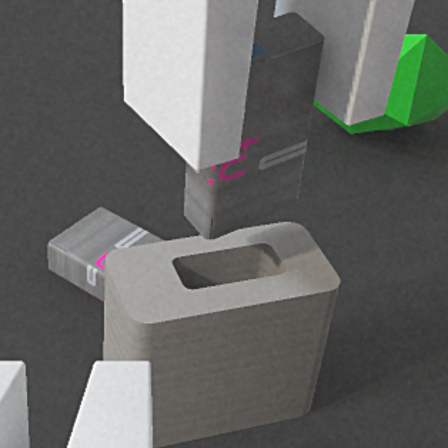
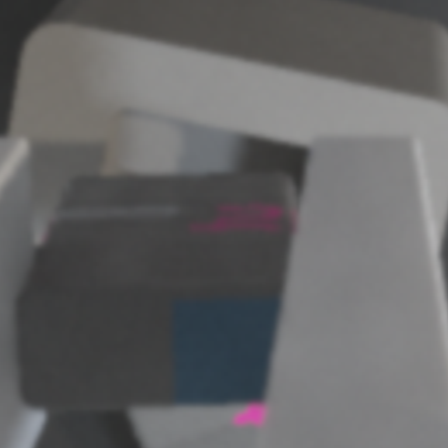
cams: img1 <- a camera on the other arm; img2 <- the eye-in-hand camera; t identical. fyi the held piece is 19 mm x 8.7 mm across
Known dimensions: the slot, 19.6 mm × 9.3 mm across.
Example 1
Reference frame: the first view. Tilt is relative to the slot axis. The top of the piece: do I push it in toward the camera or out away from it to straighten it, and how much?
Out away from the camera, 7 degrees

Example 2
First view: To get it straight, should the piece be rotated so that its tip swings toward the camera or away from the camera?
Toward the camera

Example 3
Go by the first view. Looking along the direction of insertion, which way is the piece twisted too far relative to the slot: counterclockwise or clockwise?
counterclockwise

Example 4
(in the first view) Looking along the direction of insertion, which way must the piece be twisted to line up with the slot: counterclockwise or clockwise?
clockwise

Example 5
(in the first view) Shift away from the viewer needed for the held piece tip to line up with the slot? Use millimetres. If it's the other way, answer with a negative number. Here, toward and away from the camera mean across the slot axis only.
-1

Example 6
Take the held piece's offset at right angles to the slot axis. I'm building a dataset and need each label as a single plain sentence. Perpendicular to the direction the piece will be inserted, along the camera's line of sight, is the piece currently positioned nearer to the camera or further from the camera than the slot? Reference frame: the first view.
It is positioned further from the camera.
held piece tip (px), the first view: [240, 209]
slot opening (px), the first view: [228, 265]
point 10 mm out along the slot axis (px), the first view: [234, 221]
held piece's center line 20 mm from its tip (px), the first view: [250, 115]
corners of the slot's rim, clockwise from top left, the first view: [169, 258], [269, 242], [288, 273], [185, 291]
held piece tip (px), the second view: [180, 223]
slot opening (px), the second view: [210, 176]
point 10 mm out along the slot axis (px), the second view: [198, 211]
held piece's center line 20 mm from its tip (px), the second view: [171, 289]
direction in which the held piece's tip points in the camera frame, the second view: [-0.05, -0.18, 0.98]
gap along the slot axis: 12 mm
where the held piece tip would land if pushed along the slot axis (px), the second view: [195, 181]
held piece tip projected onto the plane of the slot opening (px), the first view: [233, 262]
